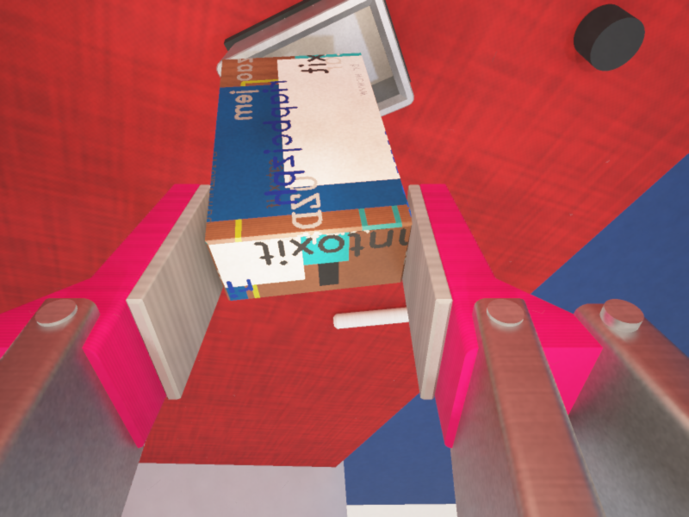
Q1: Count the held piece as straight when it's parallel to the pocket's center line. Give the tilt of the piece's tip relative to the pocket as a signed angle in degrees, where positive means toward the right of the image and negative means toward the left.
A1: -10°
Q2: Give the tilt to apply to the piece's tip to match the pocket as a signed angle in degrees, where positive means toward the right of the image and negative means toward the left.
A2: +10°
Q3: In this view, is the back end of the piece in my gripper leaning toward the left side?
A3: No
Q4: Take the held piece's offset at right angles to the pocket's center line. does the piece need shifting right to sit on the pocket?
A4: yes
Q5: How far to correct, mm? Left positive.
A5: -6.7 mm
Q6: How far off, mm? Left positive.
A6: 6.7 mm
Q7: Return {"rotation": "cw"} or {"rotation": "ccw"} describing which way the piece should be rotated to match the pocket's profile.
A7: {"rotation": "ccw"}
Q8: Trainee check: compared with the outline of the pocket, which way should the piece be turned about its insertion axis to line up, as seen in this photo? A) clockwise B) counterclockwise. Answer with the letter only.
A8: B
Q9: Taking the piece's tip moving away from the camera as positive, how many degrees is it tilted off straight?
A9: -11°
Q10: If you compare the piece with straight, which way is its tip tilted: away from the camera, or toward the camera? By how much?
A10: Toward the camera, 11 degrees
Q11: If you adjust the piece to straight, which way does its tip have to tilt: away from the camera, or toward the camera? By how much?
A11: Away from the camera, 11 degrees
